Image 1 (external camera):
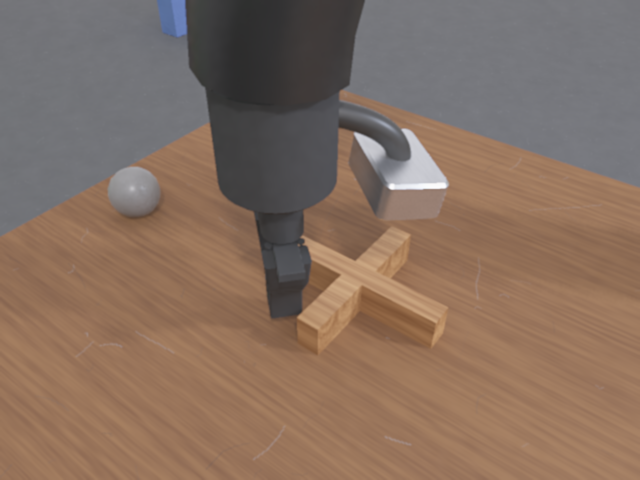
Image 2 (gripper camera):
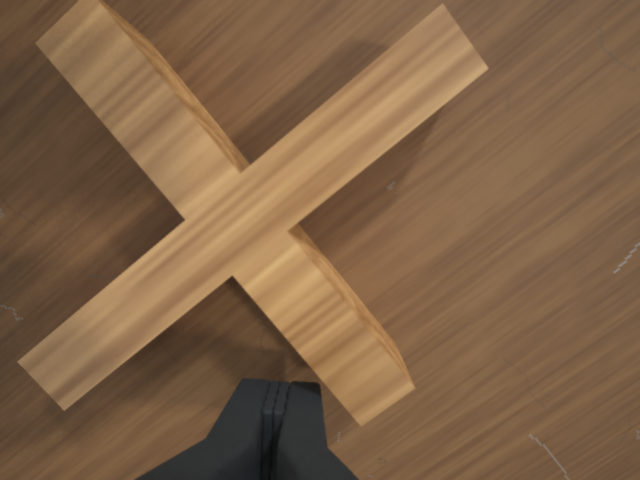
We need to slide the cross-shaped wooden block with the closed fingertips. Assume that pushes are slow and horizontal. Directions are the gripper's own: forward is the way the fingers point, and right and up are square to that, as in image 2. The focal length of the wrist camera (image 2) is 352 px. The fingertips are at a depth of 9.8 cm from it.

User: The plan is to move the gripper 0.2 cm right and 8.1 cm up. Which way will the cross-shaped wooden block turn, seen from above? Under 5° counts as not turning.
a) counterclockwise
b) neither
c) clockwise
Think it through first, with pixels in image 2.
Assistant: The push goes from (279, 416) to (300, 112).
In image 2, it goes mostly up.
The center of mass is at (248, 220).
The push's line passes right of the center of mass.
Pushing up, right of the center of mass, turns it counterclockwise.
Answer: a
